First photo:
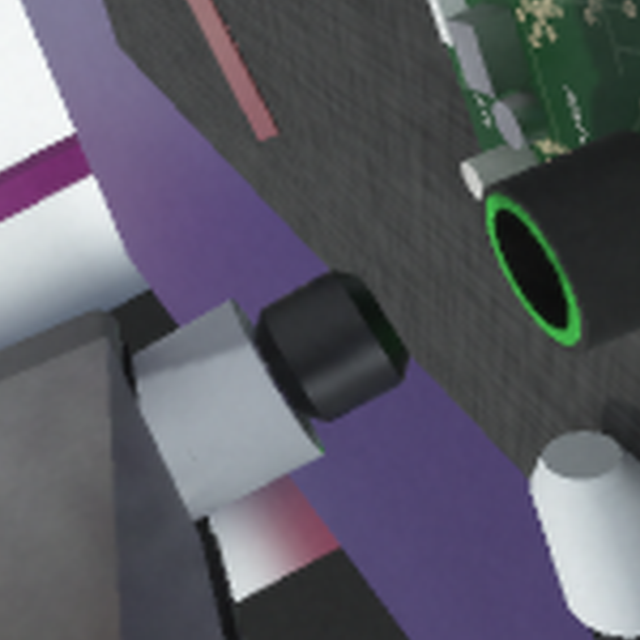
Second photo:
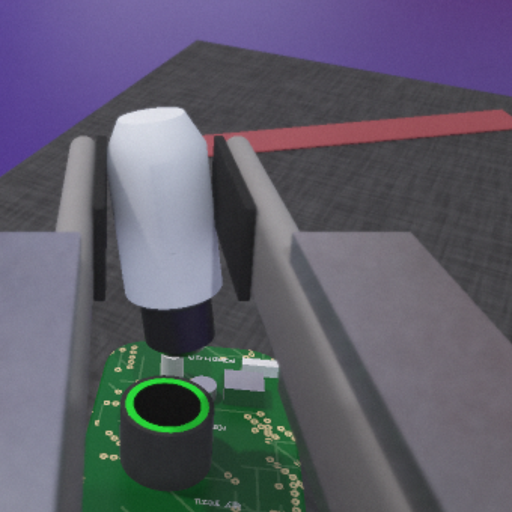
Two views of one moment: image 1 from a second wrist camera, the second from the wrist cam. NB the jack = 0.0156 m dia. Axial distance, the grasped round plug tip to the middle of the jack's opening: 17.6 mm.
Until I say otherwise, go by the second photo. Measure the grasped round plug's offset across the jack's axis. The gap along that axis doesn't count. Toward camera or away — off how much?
2.1 mm toward the camera.
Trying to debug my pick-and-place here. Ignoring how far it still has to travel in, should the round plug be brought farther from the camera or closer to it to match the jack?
Farther
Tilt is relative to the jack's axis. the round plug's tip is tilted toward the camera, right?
yes
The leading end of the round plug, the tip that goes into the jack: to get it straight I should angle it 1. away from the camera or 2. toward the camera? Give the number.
1
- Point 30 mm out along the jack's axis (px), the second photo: (170, 288)
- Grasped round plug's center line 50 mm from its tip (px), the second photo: (151, 122)
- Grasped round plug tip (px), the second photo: (181, 344)
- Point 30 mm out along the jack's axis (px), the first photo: (287, 369)
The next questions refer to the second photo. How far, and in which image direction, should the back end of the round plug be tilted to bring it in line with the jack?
8.7° to the right
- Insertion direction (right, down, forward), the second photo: [0.00, 0.94, 0.34]
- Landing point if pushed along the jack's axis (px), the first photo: (532, 254)
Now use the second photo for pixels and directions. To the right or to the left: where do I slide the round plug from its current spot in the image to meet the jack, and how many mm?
To the left, 2.7 mm
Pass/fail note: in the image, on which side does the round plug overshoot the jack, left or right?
Right
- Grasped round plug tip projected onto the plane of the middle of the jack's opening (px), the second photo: (178, 410)
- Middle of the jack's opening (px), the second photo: (167, 404)
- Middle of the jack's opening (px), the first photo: (530, 268)
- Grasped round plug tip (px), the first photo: (384, 315)
